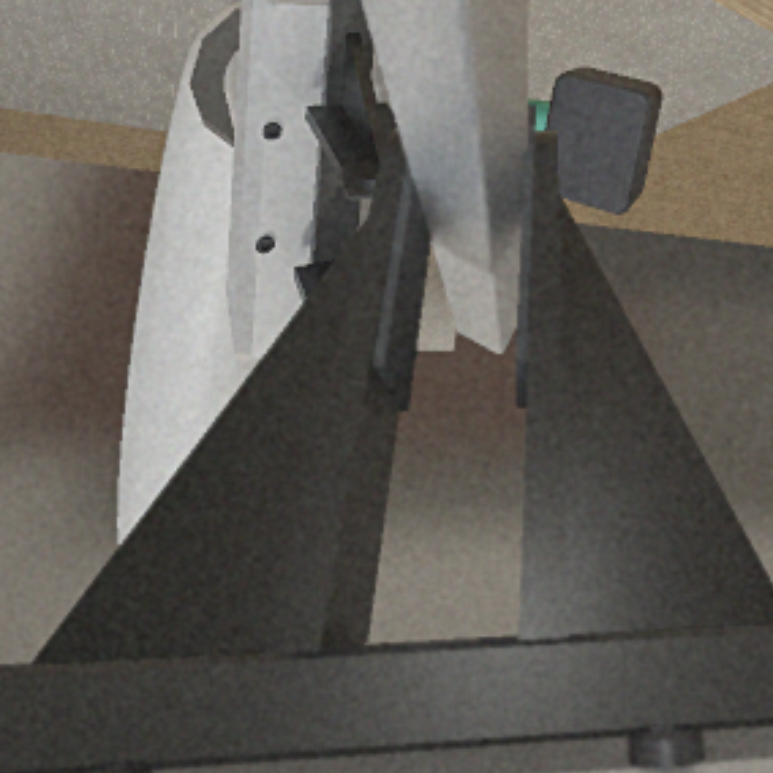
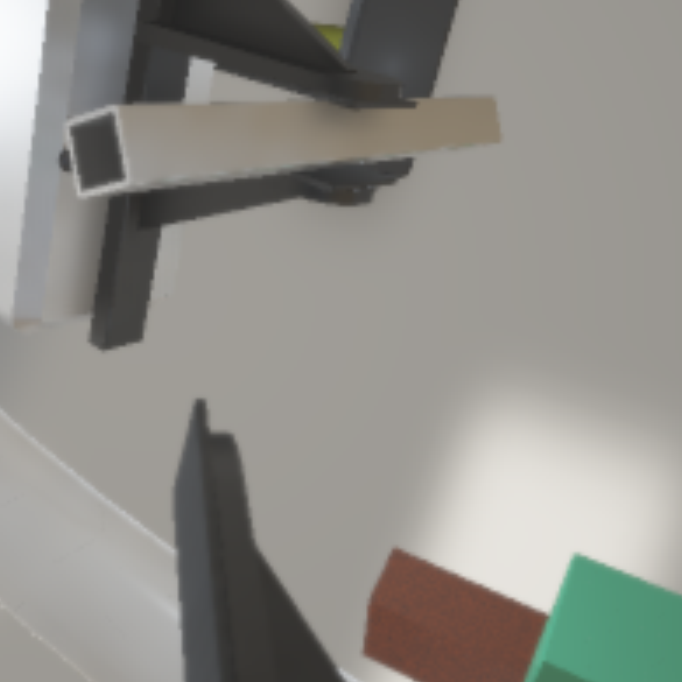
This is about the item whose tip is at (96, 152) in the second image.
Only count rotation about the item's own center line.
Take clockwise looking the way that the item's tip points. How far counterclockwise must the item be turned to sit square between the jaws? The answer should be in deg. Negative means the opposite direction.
26.8
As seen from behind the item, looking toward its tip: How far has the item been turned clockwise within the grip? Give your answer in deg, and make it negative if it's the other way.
26.8
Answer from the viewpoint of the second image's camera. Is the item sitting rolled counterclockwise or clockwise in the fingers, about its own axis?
Counterclockwise
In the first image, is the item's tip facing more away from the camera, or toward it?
Away
